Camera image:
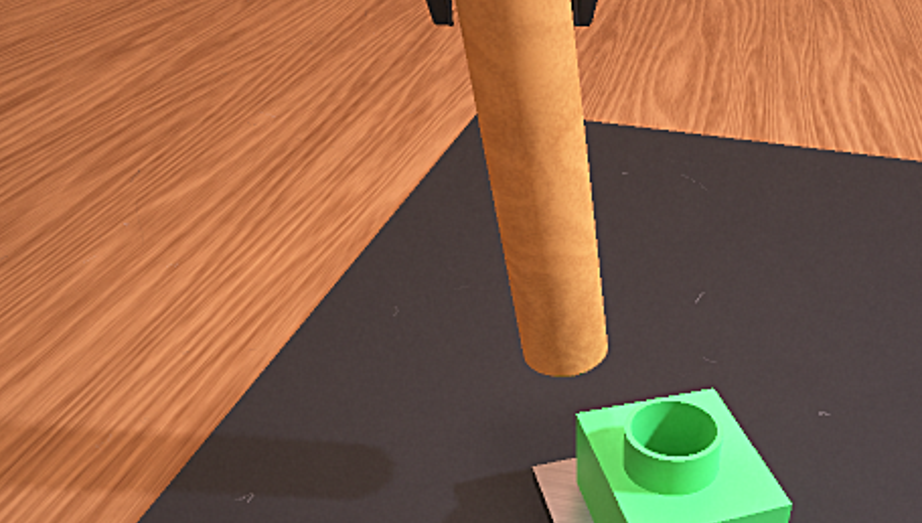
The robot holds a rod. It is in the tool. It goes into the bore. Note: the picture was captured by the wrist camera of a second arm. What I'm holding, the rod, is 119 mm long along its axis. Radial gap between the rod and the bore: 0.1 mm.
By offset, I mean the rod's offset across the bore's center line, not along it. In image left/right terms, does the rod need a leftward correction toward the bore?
No
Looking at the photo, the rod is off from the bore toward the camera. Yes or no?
No
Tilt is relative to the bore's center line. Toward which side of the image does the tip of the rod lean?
Right
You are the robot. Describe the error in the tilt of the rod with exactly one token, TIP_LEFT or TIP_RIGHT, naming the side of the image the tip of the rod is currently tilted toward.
TIP_RIGHT
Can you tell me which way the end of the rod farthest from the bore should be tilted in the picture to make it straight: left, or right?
Right
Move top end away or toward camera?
away
